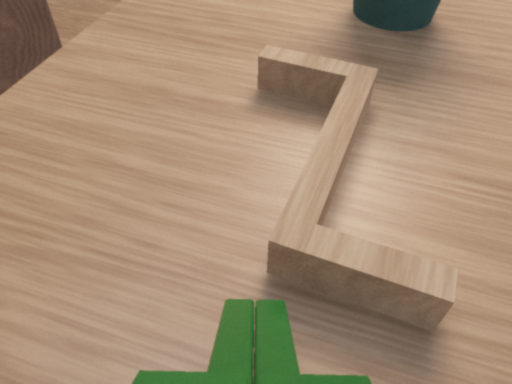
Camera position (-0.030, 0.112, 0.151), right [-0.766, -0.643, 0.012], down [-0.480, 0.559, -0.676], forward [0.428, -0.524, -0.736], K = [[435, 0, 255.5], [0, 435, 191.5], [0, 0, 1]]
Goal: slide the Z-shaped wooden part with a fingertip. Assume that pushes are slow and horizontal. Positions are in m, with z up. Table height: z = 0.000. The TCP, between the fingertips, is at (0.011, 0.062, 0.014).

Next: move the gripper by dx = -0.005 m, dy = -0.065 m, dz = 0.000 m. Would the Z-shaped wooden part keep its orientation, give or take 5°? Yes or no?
No

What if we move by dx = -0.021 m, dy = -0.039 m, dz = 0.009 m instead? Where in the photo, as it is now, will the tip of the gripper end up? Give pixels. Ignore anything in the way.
(373, 274)

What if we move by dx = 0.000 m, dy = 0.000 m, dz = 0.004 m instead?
(254, 323)
